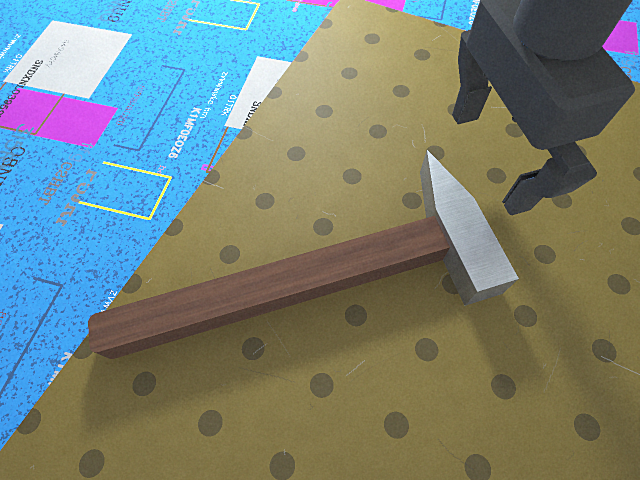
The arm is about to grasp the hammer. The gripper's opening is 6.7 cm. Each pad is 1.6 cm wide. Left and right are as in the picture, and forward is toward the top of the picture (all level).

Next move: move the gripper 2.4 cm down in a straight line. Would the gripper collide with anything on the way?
No
